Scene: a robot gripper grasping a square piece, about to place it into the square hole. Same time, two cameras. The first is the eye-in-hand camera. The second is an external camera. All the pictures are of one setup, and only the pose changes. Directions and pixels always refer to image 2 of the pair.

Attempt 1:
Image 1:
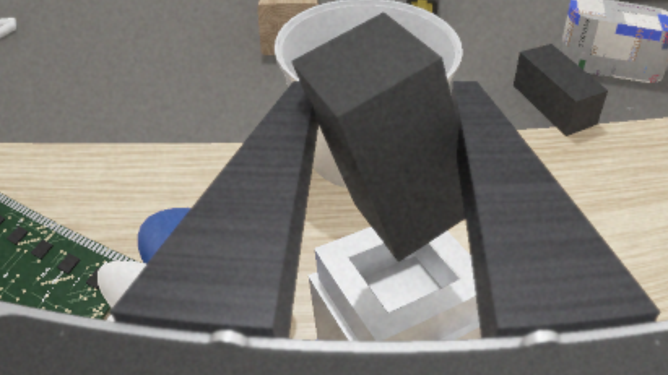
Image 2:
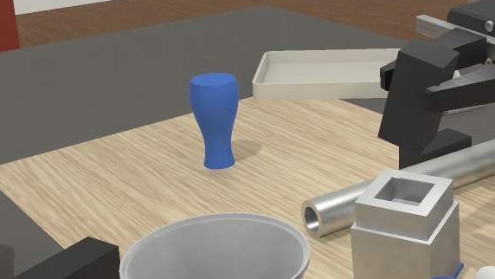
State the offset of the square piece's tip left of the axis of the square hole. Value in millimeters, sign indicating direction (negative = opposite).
-2
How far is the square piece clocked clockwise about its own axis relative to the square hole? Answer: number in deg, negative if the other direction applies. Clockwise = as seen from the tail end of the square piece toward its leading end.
1
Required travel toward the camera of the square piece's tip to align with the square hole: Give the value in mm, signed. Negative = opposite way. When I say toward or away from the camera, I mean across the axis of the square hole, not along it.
4
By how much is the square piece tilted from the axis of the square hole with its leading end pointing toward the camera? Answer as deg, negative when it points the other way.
-6
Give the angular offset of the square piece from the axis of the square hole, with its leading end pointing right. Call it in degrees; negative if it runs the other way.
-15
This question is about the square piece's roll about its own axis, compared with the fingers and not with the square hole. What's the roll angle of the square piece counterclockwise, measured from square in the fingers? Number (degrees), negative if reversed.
30
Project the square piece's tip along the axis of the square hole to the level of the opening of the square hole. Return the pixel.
[409, 186]
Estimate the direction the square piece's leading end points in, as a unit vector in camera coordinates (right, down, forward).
[-0.19, 0.87, 0.46]
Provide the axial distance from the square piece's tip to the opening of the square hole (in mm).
25 mm

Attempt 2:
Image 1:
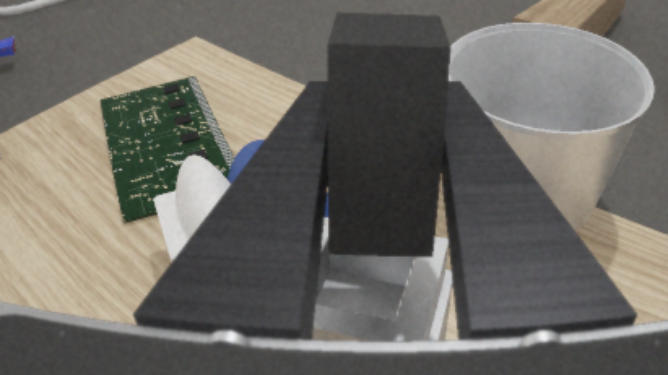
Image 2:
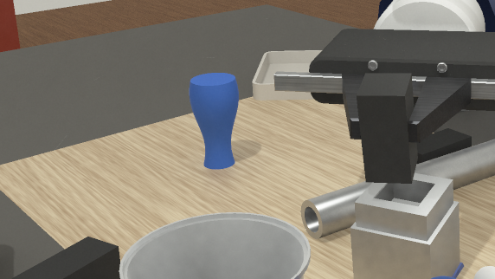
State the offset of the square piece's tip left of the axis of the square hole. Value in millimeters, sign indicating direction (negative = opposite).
5
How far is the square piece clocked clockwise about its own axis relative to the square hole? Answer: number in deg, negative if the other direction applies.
-14
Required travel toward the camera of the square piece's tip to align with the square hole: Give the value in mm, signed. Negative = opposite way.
-2
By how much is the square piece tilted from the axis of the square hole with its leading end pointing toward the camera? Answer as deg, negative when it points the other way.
-5
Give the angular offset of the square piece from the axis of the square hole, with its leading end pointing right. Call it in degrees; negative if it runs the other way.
2
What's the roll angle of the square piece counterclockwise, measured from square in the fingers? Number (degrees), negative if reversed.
0
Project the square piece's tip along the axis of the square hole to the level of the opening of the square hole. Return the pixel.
[393, 193]
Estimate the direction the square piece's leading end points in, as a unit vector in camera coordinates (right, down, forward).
[0.10, 0.89, 0.44]
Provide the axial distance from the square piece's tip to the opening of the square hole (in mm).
12 mm

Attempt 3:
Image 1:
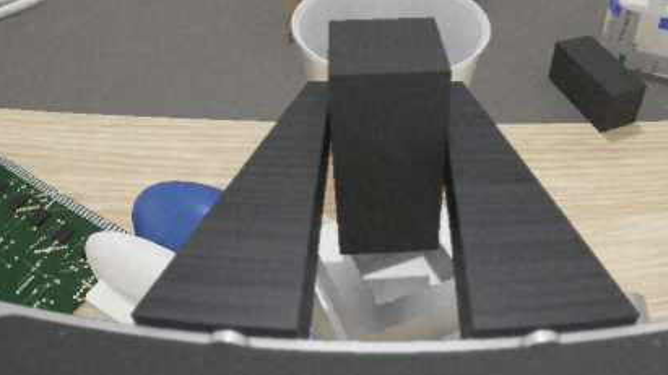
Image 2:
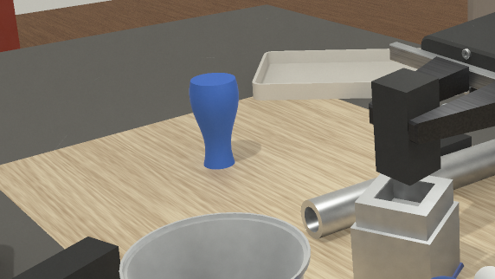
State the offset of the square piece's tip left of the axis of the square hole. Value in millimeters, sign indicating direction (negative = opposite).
-2
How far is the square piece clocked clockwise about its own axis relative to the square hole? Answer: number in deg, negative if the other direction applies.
20
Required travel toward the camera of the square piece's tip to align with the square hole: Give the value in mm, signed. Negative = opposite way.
-3
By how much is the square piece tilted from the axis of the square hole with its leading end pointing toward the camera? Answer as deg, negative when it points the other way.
0
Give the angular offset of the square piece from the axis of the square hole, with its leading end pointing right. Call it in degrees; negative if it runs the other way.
0
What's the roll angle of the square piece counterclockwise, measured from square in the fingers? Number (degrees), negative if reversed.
4
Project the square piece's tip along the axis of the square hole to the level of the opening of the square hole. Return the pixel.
[409, 194]
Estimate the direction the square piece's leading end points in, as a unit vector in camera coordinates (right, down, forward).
[0.06, 0.93, 0.36]
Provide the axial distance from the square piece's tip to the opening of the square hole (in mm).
12 mm

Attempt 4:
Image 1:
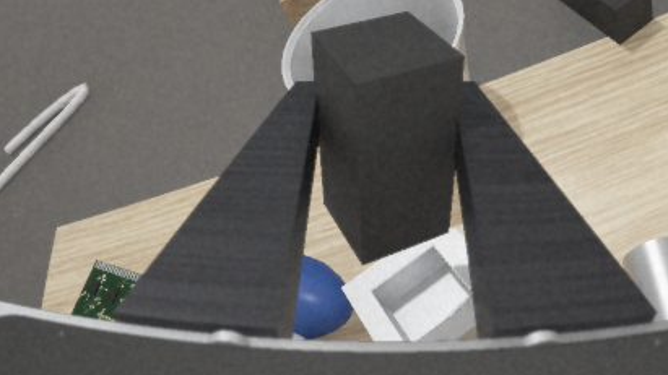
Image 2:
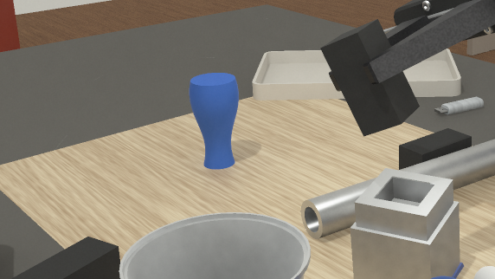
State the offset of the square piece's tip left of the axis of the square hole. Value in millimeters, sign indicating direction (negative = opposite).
4
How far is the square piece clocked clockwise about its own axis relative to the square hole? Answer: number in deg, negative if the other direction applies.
0
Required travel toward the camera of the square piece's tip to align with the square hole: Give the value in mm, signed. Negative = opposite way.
2
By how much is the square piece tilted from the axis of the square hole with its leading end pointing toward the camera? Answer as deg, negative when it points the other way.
12
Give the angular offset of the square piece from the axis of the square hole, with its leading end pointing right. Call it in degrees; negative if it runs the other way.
23
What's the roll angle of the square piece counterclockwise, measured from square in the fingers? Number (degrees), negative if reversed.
27
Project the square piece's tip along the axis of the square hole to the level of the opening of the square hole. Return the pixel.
[395, 188]
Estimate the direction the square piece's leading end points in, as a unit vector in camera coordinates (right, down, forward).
[0.43, 0.89, 0.13]
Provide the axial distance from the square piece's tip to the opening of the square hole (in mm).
33 mm
